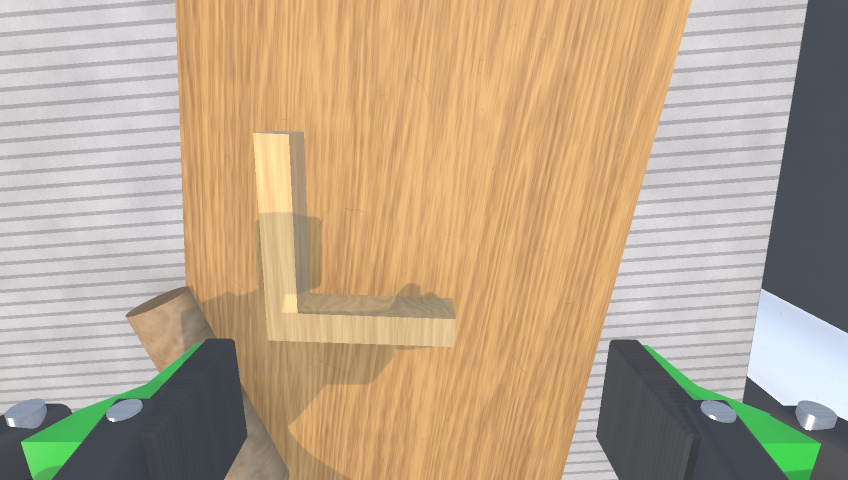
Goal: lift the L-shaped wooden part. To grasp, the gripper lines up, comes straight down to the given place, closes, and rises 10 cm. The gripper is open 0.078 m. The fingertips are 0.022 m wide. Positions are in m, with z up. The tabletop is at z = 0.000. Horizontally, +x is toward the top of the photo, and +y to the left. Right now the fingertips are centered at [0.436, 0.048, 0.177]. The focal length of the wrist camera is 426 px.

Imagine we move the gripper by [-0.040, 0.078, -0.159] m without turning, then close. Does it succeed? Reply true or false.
true

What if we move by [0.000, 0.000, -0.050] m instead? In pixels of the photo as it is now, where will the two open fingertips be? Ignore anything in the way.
[304, 294] and [540, 295]

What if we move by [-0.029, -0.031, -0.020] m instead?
[394, 431] and [670, 432]
